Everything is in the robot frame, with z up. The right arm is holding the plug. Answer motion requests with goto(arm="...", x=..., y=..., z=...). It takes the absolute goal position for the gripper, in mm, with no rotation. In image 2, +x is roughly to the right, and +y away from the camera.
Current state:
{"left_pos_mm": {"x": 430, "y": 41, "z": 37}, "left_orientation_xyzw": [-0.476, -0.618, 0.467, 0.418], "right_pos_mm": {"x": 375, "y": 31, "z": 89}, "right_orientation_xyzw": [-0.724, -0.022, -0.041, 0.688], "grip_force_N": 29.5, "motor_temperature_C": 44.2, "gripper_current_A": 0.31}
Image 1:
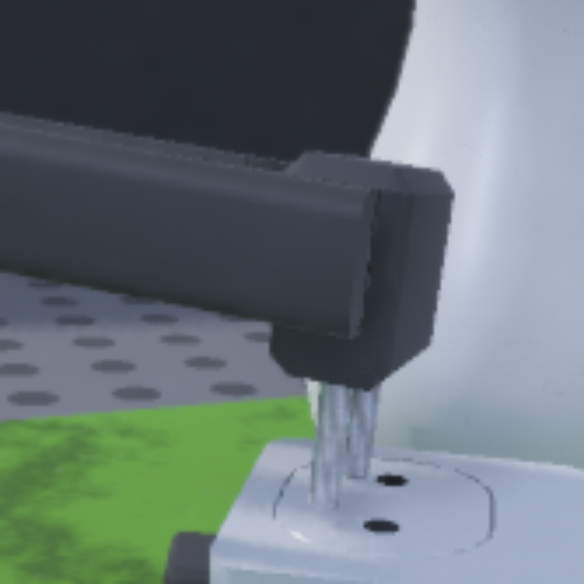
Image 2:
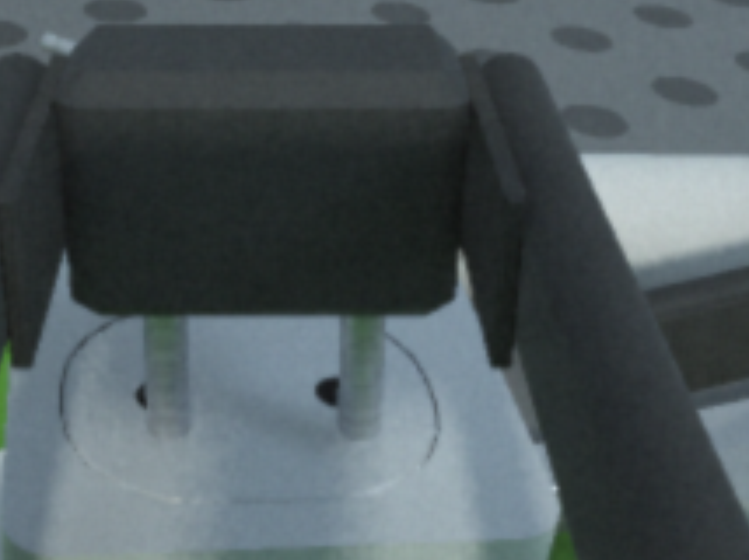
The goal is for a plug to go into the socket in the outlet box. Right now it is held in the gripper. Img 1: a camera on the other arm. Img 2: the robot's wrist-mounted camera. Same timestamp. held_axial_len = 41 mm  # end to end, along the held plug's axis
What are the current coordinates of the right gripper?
{"x": 375, "y": 31, "z": 89}
